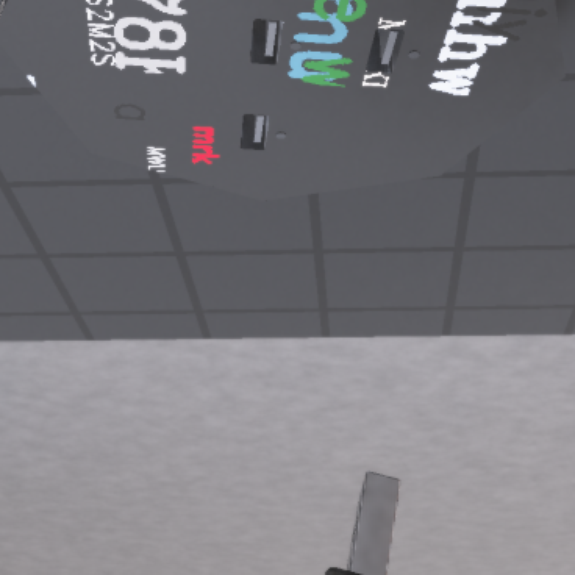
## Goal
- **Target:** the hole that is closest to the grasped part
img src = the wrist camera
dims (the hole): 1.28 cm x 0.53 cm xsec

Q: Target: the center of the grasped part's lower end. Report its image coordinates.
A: (379, 487)
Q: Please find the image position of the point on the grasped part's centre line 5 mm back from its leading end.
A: (372, 529)
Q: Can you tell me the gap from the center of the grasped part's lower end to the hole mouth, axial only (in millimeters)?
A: 74
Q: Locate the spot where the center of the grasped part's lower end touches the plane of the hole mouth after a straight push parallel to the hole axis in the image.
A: (360, 49)
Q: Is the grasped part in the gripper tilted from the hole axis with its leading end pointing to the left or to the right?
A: right
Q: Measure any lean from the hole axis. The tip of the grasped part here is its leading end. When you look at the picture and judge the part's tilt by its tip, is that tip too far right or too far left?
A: The tip is too far right.
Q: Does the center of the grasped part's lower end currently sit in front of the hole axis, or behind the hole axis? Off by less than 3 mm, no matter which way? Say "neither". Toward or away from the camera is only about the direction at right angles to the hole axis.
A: neither
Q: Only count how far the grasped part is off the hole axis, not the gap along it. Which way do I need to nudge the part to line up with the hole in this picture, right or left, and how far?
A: Right, 4 mm
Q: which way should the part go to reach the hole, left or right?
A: right
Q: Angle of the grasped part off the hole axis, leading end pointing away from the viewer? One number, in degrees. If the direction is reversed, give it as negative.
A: 2
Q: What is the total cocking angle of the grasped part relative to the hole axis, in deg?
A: 13
